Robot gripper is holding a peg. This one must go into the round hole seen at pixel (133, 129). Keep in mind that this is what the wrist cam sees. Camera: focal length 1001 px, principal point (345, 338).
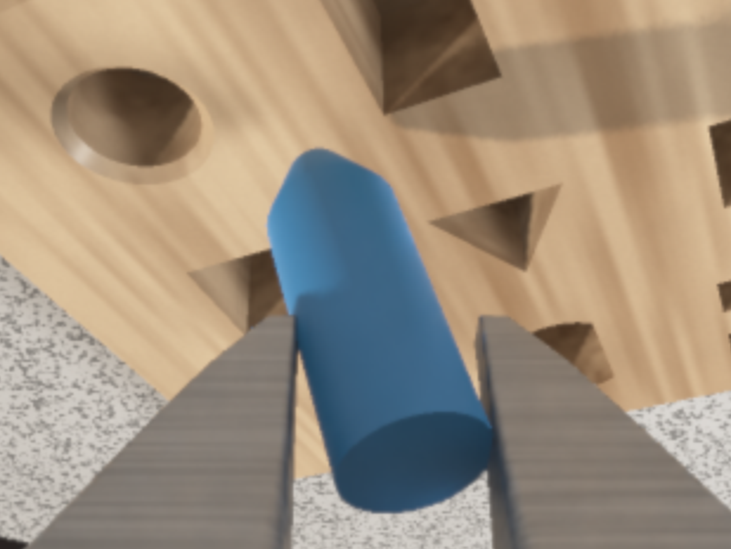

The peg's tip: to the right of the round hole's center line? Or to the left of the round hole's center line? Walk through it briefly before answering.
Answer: Leading end at (316, 170), round hole at (133, 129)
Gap along the axis ≈ 10.3 mm
Pushed straight in, it lands at (317, 115)
Its miss has a component of 181.7 px right
Scale that way ≈ 7.32 px/mm
Offset = 181.7 / 7.32 = 24.8 mm
So: Right

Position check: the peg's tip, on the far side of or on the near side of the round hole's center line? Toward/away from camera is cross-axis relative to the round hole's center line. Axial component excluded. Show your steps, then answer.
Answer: Leading end at (316, 170), round hole at (133, 129)
Gap along the axis ≈ 10.3 mm
Pushed straight in, it lands at (317, 115)
Its miss has a component of 36.4 px to the near side
Scale that way ≈ 5.32 px/mm
Offset = 36.4 / 5.32 = 6.8 mm
So: Near side

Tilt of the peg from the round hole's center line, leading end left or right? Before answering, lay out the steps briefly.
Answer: Leading end at (316, 170)
30 mm back along its center line: (371, 334)
If it were straight, that would be at (311, 362)
The difference has a component of 52.5 px right
At about 8.78 px/mm, that's 52.5 / 8.78 = 6.0 mm
Its tail end leans asin(6.0 / 30) = 12° that way, so its leading end points left
So: Left

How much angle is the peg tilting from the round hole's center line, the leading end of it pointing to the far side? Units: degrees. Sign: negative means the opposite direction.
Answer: 10
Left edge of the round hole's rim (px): (65, 121)
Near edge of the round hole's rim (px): (133, 78)
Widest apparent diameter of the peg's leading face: 54 px
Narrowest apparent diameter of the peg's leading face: 42 px
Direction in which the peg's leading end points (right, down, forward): [-0.23, -0.72, 0.66]
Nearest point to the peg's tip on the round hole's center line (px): (124, 184)
